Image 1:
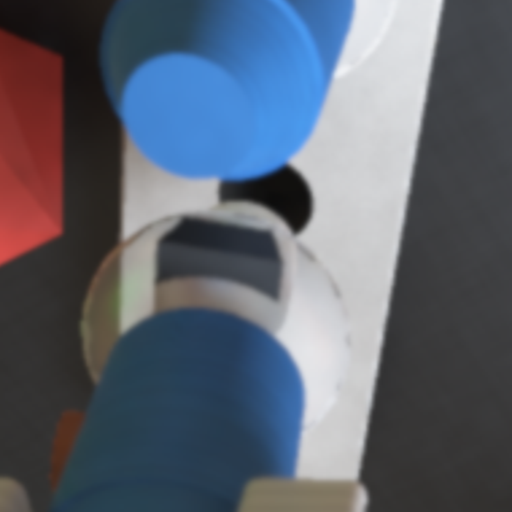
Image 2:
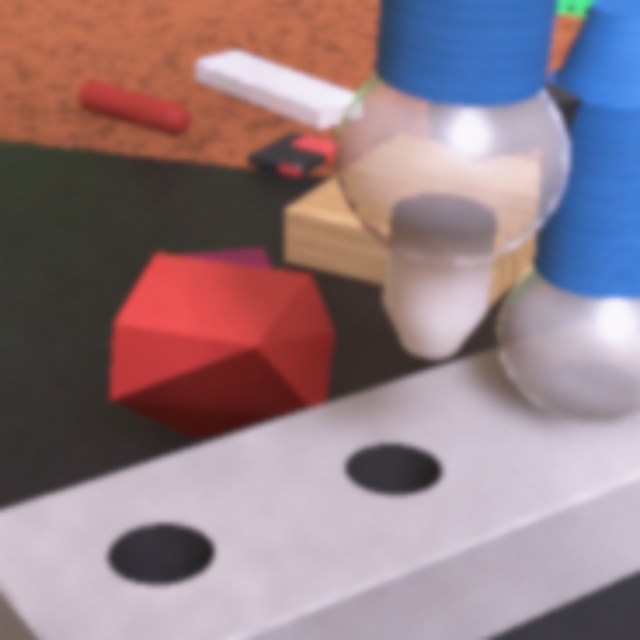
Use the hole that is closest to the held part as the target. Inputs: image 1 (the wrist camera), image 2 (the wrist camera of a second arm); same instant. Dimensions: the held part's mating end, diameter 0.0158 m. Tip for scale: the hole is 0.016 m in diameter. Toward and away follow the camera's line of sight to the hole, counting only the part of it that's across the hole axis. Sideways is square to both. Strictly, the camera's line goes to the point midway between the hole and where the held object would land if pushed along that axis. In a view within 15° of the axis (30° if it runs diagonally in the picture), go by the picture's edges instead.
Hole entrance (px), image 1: [266, 199]
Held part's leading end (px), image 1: [248, 228]
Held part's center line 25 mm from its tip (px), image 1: [226, 313]
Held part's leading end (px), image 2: [430, 344]
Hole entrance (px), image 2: [393, 468]
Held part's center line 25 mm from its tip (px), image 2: [446, 197]
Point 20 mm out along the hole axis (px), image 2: [398, 359]
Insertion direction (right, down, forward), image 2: [-0.02, 0.86, 0.52]
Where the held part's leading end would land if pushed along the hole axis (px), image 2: [423, 459]
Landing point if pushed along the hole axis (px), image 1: [271, 169]
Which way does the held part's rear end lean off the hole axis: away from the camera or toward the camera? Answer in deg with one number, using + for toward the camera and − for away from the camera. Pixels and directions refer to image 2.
2
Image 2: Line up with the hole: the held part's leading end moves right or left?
Left
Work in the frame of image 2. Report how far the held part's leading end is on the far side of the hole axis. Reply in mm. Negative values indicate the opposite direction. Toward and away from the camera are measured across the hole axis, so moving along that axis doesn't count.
3.2
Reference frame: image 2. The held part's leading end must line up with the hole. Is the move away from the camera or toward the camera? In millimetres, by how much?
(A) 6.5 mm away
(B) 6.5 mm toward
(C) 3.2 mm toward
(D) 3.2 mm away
C
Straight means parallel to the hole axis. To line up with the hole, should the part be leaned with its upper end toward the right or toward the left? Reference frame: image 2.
Its upper end should be leaned toward the left.
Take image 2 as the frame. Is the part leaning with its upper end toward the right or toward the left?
Its upper end is leaning toward the right.
